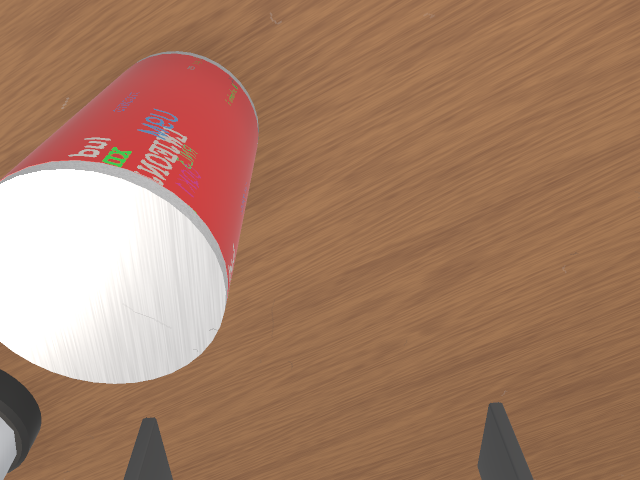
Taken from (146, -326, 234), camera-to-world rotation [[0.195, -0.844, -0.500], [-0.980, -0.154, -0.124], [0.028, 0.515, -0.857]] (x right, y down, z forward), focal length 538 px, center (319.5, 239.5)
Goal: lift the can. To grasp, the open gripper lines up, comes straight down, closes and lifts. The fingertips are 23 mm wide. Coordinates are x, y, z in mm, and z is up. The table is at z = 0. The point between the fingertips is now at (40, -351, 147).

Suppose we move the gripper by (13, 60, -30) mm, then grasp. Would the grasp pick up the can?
Yes
